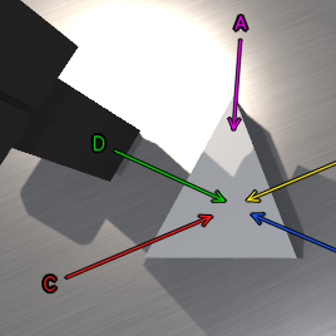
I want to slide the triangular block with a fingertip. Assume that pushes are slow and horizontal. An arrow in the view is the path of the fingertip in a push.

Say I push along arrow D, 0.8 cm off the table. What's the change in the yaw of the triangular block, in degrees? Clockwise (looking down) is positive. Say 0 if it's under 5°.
0
